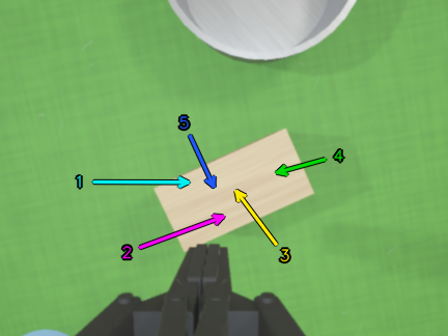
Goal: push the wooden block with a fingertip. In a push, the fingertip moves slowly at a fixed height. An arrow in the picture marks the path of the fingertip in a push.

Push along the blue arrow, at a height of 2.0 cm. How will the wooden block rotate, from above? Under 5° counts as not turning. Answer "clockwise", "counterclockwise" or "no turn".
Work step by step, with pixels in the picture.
The push goes from (190, 135) to (213, 186).
In the picture, it goes mostly down.
The center of mass is at (234, 185).
The push's line passes left of the center of mass.
Pushing down, left of the center of mass, turns it counterclockwise.
Answer: counterclockwise
